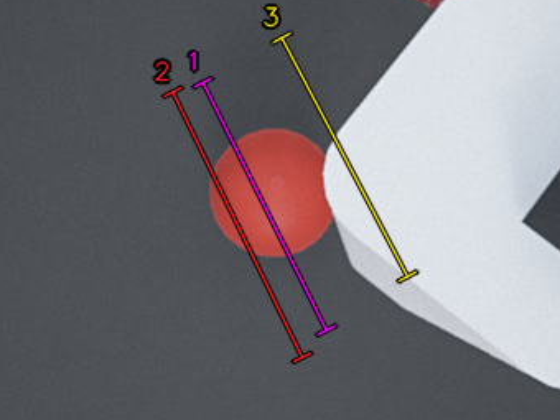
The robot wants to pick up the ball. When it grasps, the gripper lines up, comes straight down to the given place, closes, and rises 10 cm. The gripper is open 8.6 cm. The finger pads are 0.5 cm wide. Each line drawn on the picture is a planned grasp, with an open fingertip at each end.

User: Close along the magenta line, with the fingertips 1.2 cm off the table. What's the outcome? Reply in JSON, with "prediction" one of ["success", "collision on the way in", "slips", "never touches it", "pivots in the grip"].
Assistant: {"prediction": "success"}
